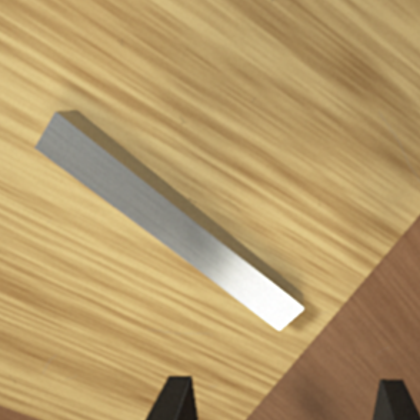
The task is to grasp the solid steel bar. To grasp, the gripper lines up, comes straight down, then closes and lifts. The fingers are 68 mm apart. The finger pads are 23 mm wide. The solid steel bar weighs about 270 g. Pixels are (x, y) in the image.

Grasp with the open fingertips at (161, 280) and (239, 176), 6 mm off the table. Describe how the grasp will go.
It's held firmly, and lifts cleanly.
